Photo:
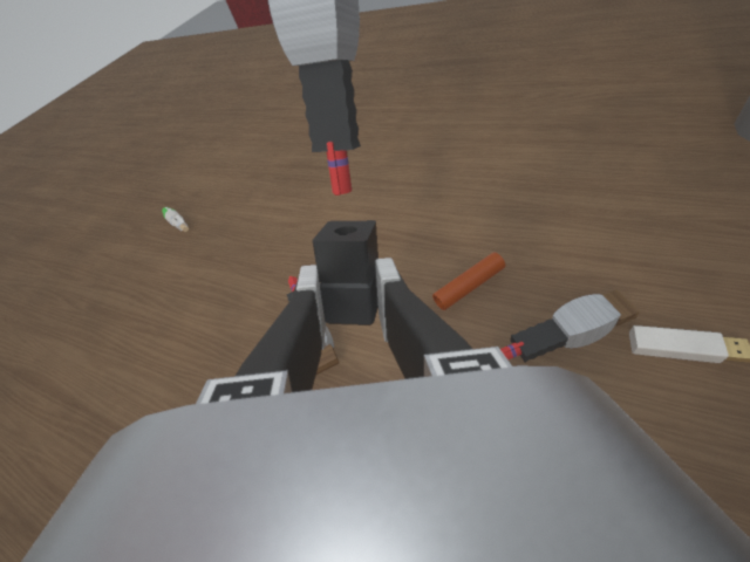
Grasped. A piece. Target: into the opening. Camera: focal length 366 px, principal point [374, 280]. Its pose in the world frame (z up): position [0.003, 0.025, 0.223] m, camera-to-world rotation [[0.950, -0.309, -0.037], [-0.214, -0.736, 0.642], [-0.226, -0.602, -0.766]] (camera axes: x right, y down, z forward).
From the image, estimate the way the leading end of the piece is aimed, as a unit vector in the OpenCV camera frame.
[0.10, 0.89, 0.45]

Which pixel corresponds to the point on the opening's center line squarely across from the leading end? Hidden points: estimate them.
[342, 198]

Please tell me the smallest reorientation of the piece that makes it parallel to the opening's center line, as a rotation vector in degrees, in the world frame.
[1, 2, -1]

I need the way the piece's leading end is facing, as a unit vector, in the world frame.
[-0.20, -0.38, -0.90]

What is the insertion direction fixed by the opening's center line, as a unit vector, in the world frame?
[-0.23, -0.37, -0.90]

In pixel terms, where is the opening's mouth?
[345, 230]

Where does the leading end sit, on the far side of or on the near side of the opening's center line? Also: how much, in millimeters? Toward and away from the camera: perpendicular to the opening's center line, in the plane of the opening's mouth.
Far side, 10.0 mm

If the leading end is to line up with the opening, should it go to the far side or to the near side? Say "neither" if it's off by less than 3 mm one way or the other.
Near side

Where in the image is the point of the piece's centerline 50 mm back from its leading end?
[320, 37]

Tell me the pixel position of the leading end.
[342, 192]

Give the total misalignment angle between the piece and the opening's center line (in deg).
1.9°
